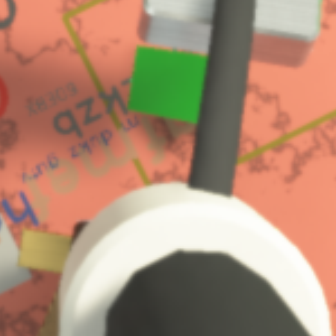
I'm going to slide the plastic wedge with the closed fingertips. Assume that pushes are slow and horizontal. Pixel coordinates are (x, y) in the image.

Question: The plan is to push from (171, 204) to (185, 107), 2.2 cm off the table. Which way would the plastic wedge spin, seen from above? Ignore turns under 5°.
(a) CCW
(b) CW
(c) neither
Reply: c
